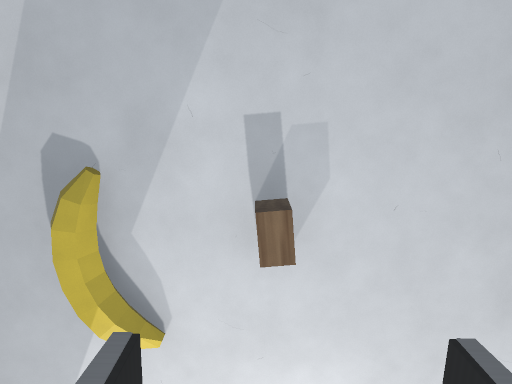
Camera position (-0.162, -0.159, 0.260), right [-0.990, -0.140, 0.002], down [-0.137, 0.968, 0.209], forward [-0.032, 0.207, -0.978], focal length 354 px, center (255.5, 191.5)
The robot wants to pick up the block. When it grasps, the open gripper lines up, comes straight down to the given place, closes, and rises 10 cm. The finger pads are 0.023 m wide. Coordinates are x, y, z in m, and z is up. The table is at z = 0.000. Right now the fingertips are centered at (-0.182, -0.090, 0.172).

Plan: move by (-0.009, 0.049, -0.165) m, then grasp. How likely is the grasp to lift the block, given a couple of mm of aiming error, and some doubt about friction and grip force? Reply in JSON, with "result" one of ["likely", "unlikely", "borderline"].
{"result": "unlikely"}

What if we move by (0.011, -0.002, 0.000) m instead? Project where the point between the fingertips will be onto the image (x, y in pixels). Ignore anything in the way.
(256, 361)

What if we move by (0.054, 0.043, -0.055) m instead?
(148, 353)

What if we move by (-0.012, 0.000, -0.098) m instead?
(295, 250)
